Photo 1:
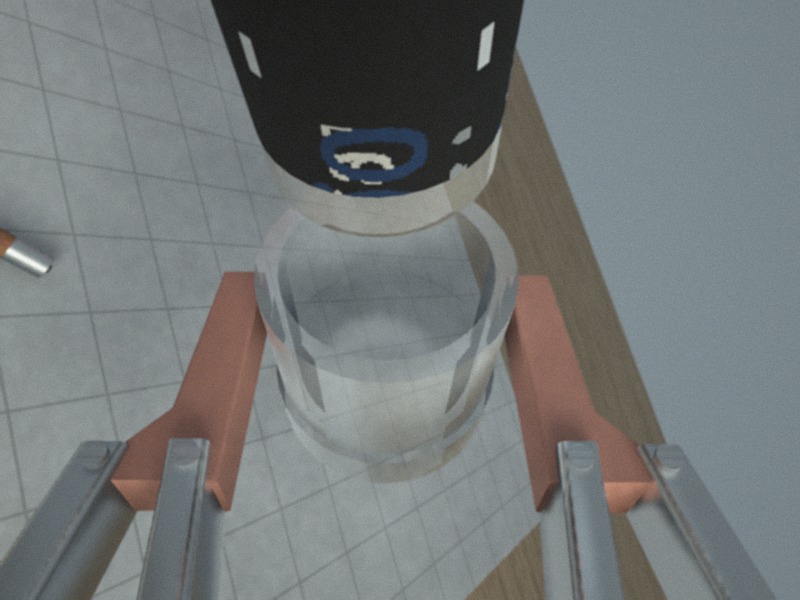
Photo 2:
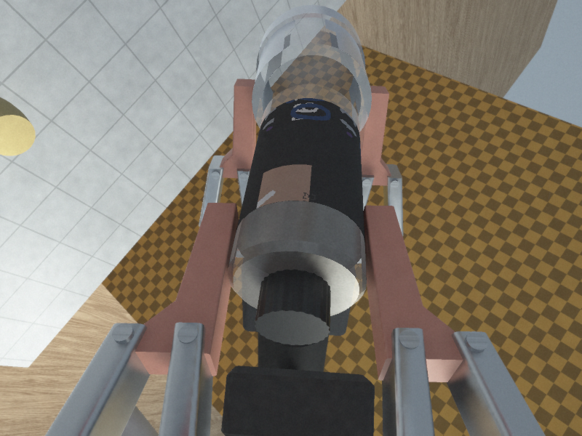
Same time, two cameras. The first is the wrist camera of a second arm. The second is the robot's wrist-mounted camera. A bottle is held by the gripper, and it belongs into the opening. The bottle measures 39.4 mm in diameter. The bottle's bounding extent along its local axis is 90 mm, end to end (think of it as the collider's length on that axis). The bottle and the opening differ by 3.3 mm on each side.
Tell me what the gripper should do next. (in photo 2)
Tilt the bottle's back end 4 degrees right and 7 degrees to the near side, pivoting on its leading end. Shift the bottle 4 mm to the far side. Then guide it straight in.

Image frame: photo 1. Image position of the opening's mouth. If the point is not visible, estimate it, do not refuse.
(387, 264)

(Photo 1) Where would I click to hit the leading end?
(382, 151)

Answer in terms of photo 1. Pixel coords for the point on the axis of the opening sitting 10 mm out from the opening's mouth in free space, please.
(387, 232)

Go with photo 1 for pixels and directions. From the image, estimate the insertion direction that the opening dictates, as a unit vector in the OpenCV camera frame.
[-0.03, 0.58, 0.82]

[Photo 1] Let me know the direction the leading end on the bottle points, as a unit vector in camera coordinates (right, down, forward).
[0.03, 0.48, 0.88]

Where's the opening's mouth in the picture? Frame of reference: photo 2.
(311, 105)

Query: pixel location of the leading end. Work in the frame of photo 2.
(310, 125)

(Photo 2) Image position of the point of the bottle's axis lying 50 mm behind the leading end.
(302, 216)

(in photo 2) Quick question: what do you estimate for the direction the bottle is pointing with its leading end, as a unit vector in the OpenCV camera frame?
[0.09, -0.75, 0.66]

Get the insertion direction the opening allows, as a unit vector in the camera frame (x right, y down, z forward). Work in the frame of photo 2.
[0.03, -0.67, 0.75]

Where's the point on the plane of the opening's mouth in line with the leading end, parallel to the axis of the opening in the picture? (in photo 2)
(309, 96)

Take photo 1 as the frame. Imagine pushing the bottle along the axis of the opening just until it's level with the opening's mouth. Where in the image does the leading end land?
(382, 250)

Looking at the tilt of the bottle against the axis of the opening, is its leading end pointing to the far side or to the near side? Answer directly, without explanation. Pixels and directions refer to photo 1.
far side

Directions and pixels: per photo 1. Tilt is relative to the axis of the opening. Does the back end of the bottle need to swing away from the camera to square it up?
Yes

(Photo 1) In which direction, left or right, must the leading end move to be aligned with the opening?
right

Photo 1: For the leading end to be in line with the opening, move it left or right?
right
